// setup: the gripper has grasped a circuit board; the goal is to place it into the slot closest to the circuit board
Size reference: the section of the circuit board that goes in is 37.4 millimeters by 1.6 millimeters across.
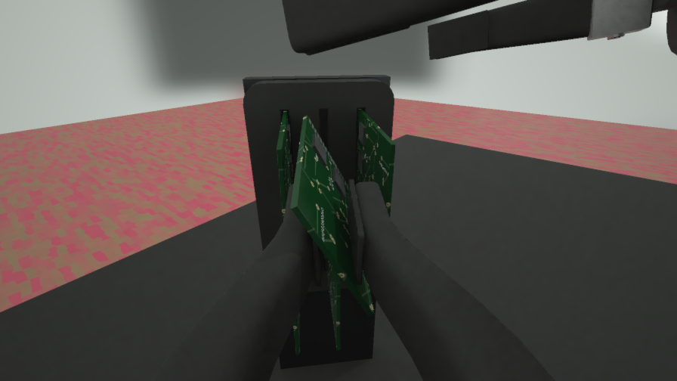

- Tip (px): (329,158)
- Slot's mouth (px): (324,151)
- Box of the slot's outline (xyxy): [320, 109, 329, 188]
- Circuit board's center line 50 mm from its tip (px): (336,244)
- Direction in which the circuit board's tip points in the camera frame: [-0.05, -0.51, 0.86]
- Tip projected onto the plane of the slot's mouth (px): (323,137)
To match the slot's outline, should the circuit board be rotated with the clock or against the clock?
with
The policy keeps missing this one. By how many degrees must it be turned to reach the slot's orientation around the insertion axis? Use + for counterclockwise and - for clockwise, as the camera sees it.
-27°
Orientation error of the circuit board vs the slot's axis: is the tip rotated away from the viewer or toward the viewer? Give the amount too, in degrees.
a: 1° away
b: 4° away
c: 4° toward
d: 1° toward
c
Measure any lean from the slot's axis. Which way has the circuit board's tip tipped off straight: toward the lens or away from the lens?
Toward the lens, by 4°.
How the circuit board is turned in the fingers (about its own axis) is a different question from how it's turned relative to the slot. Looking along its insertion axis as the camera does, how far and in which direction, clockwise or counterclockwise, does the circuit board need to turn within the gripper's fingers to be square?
It needs to turn 27° clockwise in the fingers.
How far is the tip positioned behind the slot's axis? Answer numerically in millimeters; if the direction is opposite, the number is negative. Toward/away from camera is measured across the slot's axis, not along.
-7
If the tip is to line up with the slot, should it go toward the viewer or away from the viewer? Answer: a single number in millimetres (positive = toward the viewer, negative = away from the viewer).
-7
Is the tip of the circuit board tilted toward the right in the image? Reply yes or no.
yes
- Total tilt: 6°
